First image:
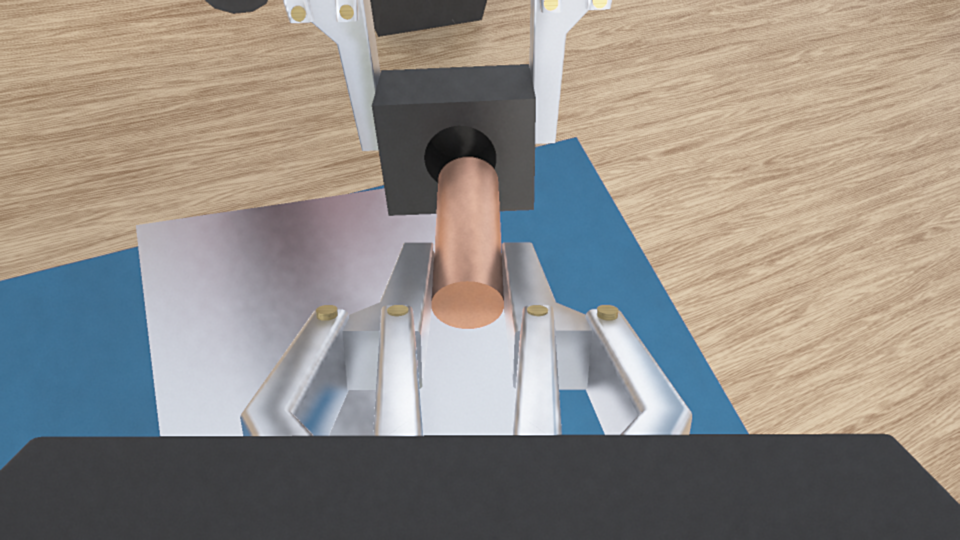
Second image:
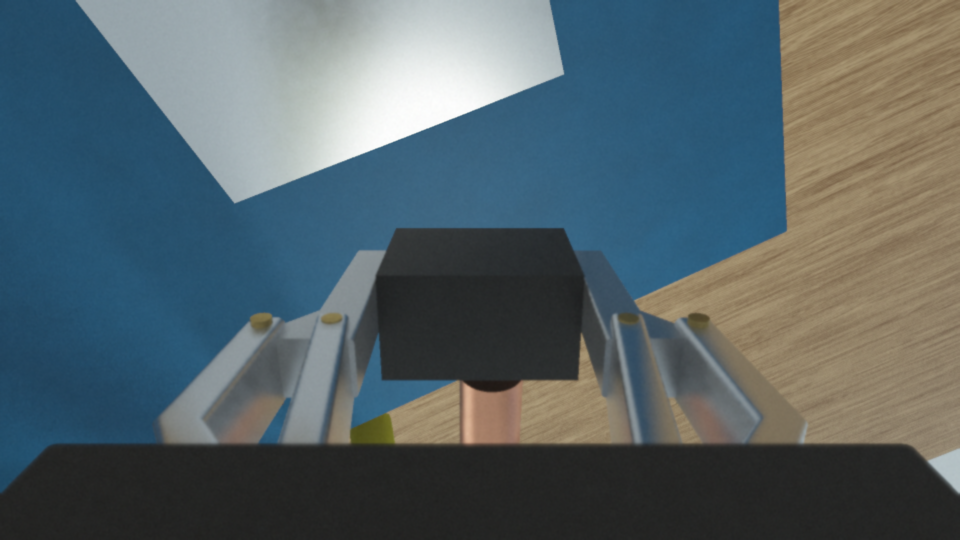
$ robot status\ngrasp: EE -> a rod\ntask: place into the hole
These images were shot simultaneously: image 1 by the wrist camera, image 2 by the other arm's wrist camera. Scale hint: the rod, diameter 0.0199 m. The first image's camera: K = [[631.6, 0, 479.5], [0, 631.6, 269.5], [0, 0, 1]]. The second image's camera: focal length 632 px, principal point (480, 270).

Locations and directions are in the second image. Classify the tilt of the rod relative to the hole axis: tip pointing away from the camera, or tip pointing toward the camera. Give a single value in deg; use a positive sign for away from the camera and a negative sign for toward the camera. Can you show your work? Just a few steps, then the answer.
Tip at (491, 372)
20 mm back along its center line: (490, 422)
If it were straight, that would be at (490, 427)
The difference has a component of 4.5 px away from the camera
At about 1.78 px/mm, that's 4.5 / 1.78 = 2.5 mm
Its rear end leans asin(2.5 / 20) = 7° that way, so its tip points toward the camera
Answer: -7

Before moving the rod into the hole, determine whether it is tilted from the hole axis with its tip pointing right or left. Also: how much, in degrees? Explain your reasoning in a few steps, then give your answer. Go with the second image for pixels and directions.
Tip at (491, 372)
20 mm back along its center line: (490, 422)
If it were straight, that would be at (490, 427)
The difference has a component of 0.8 px left
At about 3.09 px/mm, that's 0.8 / 3.09 = 0.3 mm
Its rear end leans asin(0.3 / 20) = 1° that way, so its tip points right
Answer: Right, 1°

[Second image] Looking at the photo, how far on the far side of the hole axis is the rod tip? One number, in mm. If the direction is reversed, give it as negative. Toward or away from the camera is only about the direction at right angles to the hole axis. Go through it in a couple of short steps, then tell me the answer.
The second image: tip at (491, 372), hole at (483, 345)
The first image: tip at (468, 182), hole at (460, 159)
Let g be the gap along the axis, d the offset away from the second image's camera, and s the offset to the right in the second image
s ≈ 2.5 mm
In the second image it looks 8.2 mm out along the axis: 0.89 g - 0.45 d = 8.2
In the first image it looks 7.4 mm out along the axis: 0.48 g + 0.87 d - 0.07 s = 7.4
Solving: g = 10.6 mm, d = 2.8 mm
Answer: +2.8
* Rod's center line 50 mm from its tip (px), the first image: (467, 294)
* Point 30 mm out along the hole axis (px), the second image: (483, 430)
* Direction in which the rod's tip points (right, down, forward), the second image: [0.01, -0.89, -0.46]
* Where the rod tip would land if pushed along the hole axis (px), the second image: (491, 341)
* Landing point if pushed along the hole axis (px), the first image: (468, 166)
